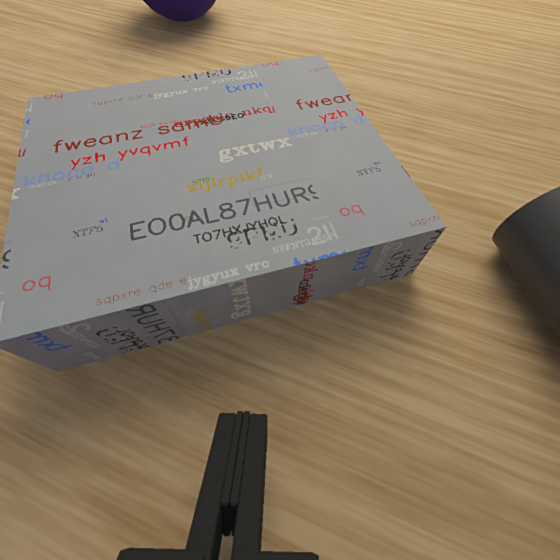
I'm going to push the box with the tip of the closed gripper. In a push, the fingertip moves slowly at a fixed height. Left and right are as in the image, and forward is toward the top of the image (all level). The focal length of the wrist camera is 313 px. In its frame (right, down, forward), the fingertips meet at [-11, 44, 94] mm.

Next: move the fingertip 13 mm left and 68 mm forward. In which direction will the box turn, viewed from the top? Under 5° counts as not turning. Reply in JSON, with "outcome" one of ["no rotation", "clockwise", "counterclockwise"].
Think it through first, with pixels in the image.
The push goes from [244, 424] to [221, 242].
In the image, it goes mostly up.
The center of mass is at [214, 183]. Projected to the push's height, it's at [216, 193].
The push's line passes through the center of mass.
Pushing up, through the center of mass, slides it with almost no turn.
Answer: {"outcome": "no rotation"}
